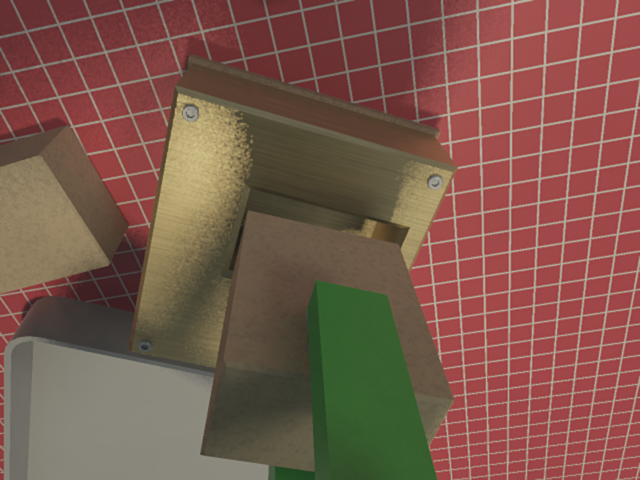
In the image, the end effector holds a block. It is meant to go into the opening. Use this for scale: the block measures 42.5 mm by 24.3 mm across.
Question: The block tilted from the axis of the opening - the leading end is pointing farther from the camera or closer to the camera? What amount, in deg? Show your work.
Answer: Leading end at (313, 263)
10 mm back along its center line: (314, 283)
If it were straight, that would be at (314, 283)
The difference has a component of 0.0 px closer to the camera
At about 3.13 px/mm, that's 0.0 / 3.13 = 0.0 mm
Its rear end leans asin(0.0 / 10) = 0° that way
Answer: 0 deg
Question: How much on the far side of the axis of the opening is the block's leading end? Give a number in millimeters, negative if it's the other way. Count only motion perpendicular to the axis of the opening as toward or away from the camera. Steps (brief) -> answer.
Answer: Leading end at (313, 263), opening at (313, 252)
Gap along the axis ≈ 12.9 mm
Pushed straight in, it lands at (311, 240)
Its miss has a component of 11.6 px closer to the camera
Scale that way ≈ 2.83 px/mm
Offset = 11.6 / 2.83 = 4.1 mm
Answer: -4.1
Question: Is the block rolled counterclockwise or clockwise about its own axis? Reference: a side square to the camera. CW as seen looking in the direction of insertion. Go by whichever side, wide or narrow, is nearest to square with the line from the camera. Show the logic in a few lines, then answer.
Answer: Across its leading end, its midline runs from (241, 248) to (381, 277)
Square to the camera, that would run from (240, 268) to (385, 258)
So it's rolled about 19° clockwise
Answer: Clockwise
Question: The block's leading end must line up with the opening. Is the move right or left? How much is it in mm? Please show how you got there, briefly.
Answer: Leading end at (313, 263), opening at (313, 252)
Gap along the axis ≈ 12.9 mm
Pushed straight in, it lands at (311, 240)
Its miss has a component of 1.0 px left
Scale that way ≈ 3.27 px/mm
Offset = 1.0 / 3.27 = 0.3 mm
Answer: 0.3 mm right
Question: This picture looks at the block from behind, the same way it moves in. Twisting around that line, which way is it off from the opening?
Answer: Counterclockwise.
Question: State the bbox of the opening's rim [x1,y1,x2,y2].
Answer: [228, 191, 401, 305]
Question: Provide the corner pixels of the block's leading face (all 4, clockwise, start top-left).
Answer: (250, 212), (395, 244), (369, 309), (233, 281)
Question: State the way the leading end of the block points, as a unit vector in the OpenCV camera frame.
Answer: [-0.05, -0.49, 0.87]
